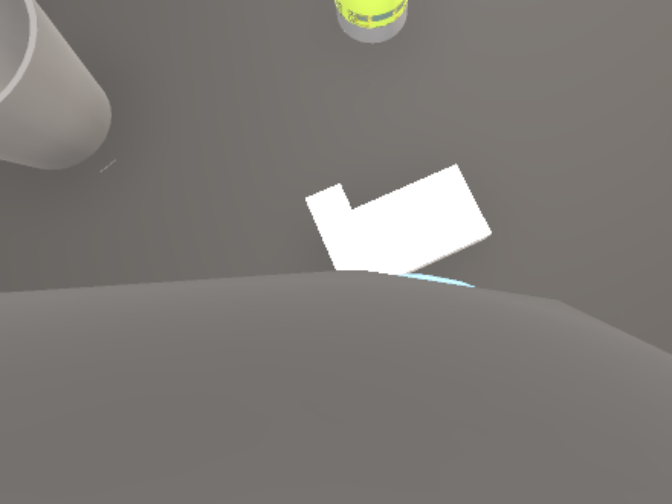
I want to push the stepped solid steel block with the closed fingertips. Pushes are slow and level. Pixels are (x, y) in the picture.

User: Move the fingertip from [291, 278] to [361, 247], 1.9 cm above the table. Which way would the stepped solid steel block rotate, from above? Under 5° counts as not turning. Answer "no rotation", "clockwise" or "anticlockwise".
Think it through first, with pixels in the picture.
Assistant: In the picture, it goes mostly right.
The center of mass is at [383, 236].
The push's line passes through the center of mass.
Pushing right, through the center of mass, slides it with almost no turn.
Answer: no rotation
